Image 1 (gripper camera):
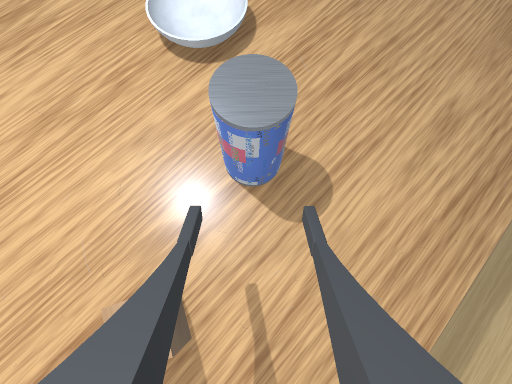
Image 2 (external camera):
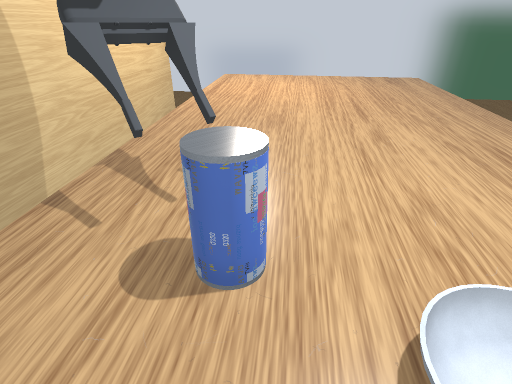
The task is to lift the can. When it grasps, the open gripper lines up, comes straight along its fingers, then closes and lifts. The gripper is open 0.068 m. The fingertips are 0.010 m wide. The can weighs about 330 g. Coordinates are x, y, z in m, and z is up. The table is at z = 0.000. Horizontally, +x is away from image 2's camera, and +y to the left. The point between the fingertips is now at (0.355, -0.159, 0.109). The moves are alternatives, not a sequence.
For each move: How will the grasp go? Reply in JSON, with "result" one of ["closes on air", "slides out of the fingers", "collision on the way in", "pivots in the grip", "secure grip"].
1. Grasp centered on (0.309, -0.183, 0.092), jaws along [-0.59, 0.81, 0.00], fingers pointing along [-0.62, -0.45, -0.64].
{"result": "closes on air"}
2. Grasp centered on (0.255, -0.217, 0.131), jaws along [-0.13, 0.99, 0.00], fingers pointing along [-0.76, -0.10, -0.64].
{"result": "closes on air"}
